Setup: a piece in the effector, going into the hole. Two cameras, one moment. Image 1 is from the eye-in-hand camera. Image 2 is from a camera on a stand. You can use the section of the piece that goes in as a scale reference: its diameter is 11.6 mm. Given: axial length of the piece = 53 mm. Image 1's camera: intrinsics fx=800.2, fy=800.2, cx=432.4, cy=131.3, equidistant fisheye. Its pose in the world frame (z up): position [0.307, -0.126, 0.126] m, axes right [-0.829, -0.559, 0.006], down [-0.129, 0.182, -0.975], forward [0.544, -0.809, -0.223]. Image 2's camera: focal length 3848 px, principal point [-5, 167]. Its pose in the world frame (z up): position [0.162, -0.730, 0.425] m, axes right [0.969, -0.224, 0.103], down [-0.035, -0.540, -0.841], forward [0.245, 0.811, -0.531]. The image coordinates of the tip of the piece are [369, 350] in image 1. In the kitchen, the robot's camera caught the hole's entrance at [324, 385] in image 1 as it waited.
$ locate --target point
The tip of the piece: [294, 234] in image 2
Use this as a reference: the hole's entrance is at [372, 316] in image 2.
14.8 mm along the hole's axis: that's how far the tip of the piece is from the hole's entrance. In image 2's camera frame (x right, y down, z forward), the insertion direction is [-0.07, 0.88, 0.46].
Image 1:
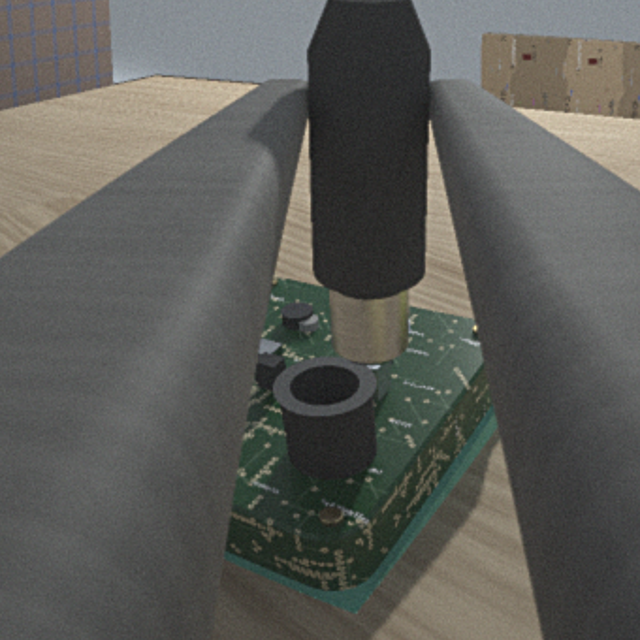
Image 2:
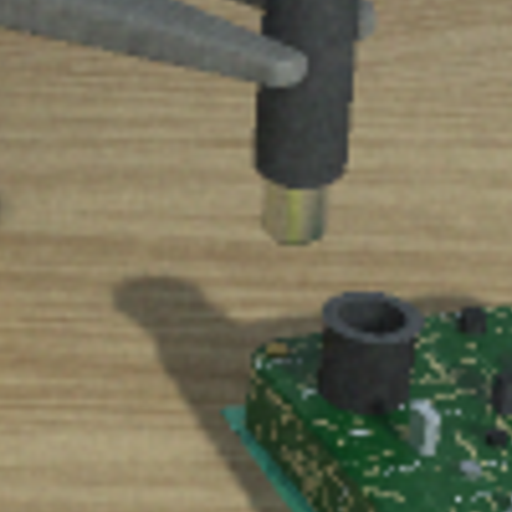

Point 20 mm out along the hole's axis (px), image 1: [313, 284]
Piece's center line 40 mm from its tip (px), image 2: [309, 29]
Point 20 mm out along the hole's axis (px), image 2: [386, 216]
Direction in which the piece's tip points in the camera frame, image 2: [-0.03, 0.87, 0.50]
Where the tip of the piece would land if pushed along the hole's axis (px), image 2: [285, 308]
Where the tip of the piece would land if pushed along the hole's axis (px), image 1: [376, 427]
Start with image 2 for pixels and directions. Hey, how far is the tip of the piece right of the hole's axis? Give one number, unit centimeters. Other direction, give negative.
-1.53
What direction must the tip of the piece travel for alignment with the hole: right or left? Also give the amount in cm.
Right, 1.53 cm
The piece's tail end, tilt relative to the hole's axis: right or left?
Left
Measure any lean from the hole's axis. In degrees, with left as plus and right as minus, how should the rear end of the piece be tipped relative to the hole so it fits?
-2.3°
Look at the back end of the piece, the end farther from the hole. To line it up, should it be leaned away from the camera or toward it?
Away
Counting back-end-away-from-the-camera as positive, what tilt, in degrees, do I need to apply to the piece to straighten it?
2.4 degrees
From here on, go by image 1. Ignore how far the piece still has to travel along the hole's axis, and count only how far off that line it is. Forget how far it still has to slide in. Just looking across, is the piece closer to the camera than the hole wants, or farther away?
closer
